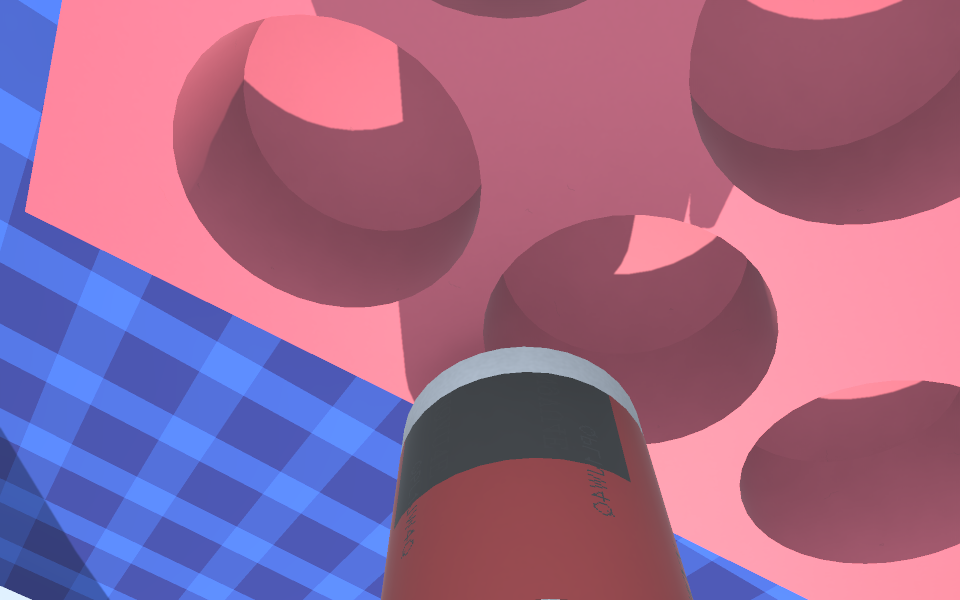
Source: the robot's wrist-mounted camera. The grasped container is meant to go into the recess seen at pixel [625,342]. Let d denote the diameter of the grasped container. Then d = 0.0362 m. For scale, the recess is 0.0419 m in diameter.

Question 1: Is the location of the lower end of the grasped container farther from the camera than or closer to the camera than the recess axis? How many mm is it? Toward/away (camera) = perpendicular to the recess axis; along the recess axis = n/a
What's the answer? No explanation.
farther, 16 mm
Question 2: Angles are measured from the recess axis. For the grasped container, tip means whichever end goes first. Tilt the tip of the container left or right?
Right
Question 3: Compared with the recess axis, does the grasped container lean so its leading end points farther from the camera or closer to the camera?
farther
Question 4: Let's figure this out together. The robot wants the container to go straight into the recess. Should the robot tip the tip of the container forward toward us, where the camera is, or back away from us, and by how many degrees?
Forward toward us, 4 degrees.
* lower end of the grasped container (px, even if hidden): (520, 436)
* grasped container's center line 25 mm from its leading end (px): (531, 568)
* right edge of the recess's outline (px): (775, 349)
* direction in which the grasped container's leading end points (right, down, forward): [0.00, -0.50, 0.87]
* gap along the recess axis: 4 mm
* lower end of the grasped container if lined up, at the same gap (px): (626, 362)
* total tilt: 9°
